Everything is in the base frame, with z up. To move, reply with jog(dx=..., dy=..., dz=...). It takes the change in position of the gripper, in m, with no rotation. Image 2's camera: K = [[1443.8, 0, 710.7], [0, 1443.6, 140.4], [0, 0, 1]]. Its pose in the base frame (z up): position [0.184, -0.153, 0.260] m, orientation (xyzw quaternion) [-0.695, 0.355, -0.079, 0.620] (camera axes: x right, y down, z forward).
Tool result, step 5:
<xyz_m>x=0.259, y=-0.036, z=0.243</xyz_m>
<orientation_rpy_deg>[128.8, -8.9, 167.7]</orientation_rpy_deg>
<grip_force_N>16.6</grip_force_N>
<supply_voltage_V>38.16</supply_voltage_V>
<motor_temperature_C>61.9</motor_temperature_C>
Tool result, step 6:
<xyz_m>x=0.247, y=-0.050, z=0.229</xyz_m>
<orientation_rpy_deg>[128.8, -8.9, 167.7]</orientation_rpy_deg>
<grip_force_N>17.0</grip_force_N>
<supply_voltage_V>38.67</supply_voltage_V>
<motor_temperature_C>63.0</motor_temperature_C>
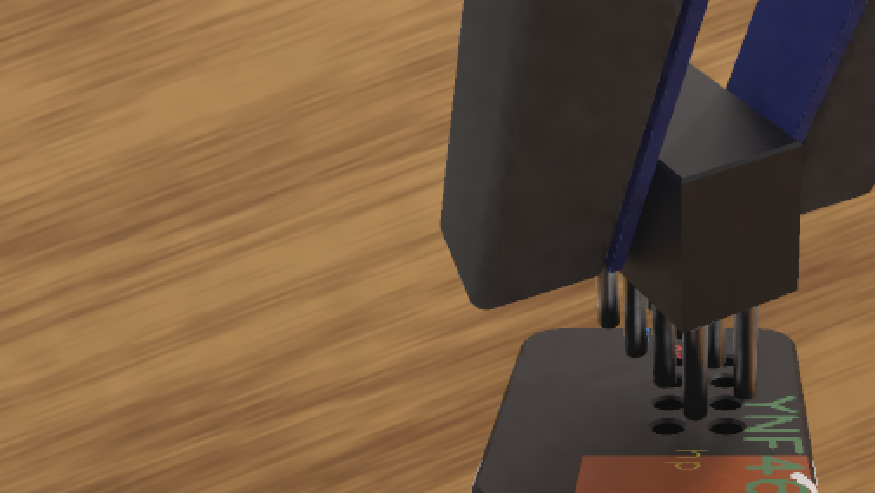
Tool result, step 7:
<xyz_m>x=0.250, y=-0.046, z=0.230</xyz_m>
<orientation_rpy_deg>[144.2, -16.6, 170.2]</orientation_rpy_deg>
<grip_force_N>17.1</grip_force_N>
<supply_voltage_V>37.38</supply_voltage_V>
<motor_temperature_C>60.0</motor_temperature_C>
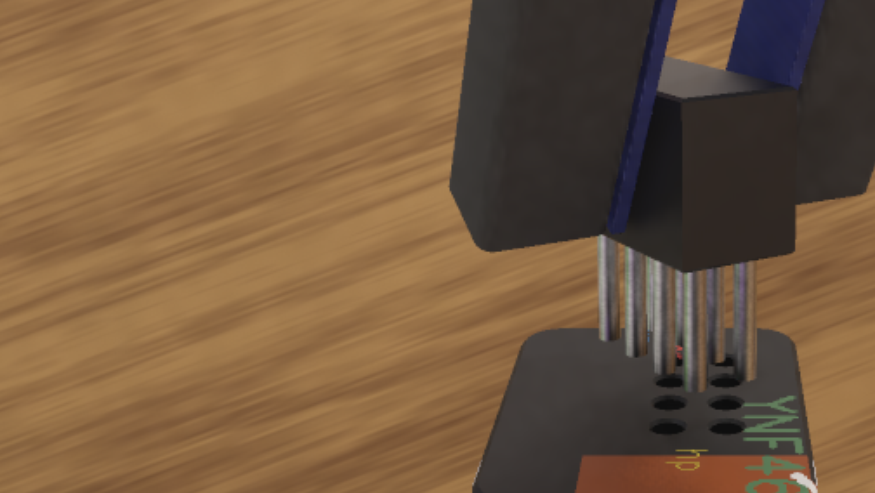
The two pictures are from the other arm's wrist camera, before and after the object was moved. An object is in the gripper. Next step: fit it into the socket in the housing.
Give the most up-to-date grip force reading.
17.1 N
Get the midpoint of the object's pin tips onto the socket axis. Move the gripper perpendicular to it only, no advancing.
jog(dx=0.002, dy=0.000, dz=-0.001)
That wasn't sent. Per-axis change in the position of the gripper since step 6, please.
x=0.003, y=0.004, z=0.001
